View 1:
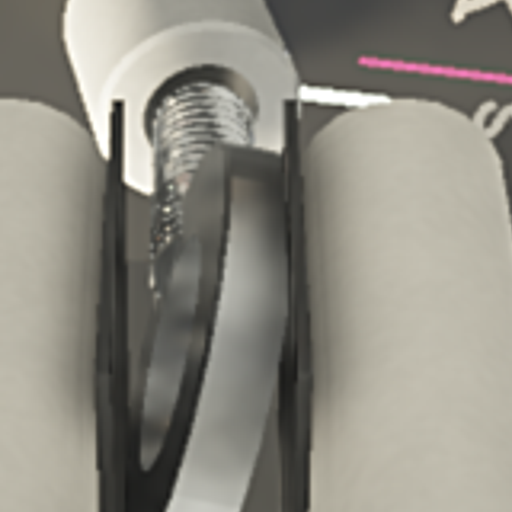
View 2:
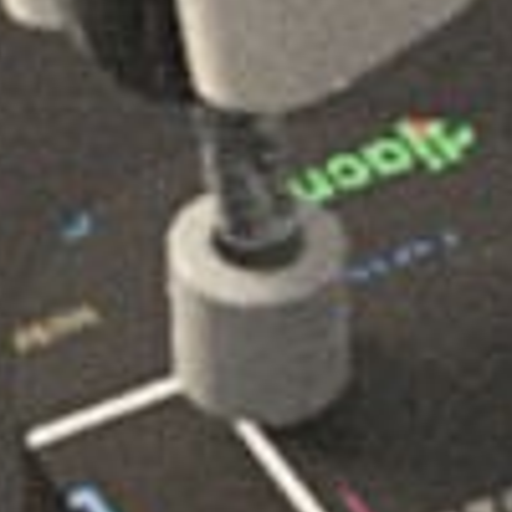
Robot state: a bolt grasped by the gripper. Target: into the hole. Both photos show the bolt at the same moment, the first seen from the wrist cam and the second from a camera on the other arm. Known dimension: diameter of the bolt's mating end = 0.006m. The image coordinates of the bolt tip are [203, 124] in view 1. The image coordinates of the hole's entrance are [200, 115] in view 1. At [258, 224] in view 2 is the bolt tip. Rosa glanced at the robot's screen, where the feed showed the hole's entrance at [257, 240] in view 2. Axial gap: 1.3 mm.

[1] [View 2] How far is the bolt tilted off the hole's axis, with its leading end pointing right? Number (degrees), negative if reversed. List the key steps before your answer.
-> Leading end at [258, 224]
10 mm back along its center line: [234, 101]
If it were straight, that would be at [254, 112]
The difference has a component of 19.7 px left
At about 14.46 px/mm, that's 19.7 / 14.46 = 1.4 mm
Its tail end leans asin(1.4 / 10) = 8° that way, so its leading end points right
Final answer: +8

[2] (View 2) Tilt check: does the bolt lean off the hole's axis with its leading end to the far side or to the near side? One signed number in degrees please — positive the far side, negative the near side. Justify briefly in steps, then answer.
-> If it were straight, the bolt would be seen about 49° from end-on
It's seen about 58° from end-on
Its tail end leans 58 - 49 = 9° to the far side, so its leading end points to the near side
Final answer: -9

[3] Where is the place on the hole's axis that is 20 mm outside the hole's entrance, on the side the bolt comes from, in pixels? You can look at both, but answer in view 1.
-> [279, 315]

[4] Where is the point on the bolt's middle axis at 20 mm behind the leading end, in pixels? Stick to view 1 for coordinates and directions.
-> [203, 330]

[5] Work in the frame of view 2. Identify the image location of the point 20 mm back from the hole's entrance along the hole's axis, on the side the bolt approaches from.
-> [250, 14]

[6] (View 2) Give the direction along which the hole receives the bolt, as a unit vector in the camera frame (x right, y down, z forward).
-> [0.08, 0.88, 0.47]

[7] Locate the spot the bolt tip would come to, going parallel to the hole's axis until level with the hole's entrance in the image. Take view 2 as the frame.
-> [258, 238]

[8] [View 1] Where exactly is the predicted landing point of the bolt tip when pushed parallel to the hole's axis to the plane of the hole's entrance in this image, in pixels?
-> [199, 113]
